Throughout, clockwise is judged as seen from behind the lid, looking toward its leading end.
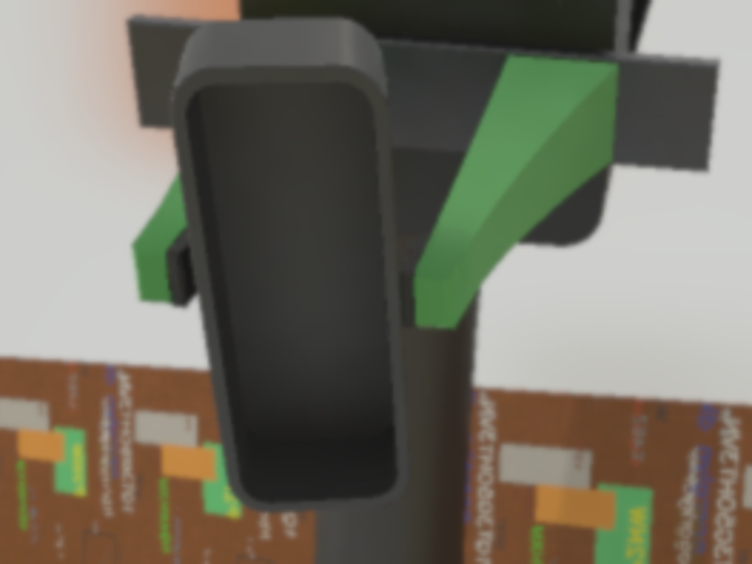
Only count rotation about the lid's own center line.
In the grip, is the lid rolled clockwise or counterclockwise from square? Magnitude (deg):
clockwise, 2 degrees
